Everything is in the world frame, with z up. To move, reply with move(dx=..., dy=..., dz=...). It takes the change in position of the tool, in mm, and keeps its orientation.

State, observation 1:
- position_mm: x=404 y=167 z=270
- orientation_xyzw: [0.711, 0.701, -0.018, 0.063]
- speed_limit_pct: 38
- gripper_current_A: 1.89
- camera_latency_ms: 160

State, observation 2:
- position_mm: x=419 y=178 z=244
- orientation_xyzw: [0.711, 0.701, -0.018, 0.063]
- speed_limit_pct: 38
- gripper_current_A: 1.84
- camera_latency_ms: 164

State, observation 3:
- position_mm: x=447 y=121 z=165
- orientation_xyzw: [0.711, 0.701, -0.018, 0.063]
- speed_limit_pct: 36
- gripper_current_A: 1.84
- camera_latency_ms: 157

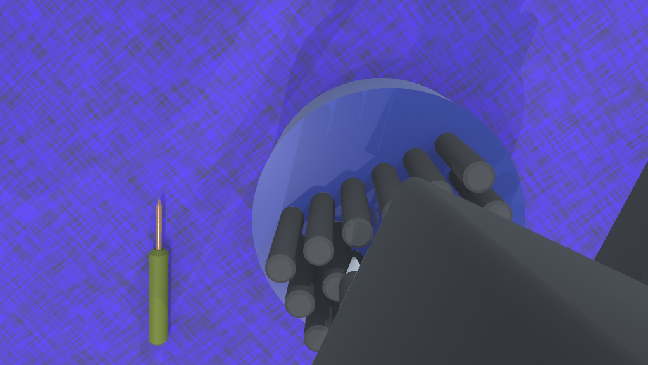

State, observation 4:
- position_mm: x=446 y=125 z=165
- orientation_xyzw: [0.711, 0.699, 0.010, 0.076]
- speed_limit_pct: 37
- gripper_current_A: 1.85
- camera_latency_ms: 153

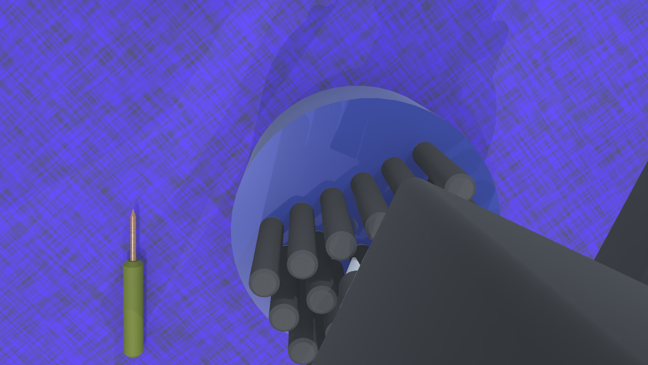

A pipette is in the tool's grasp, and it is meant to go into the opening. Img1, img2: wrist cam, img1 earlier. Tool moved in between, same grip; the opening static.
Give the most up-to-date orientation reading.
[0.711, 0.699, 0.010, 0.076]

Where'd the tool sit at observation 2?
x=419 y=178 z=244

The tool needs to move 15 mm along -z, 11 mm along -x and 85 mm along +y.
move(dx=-11, dy=85, dz=-15)
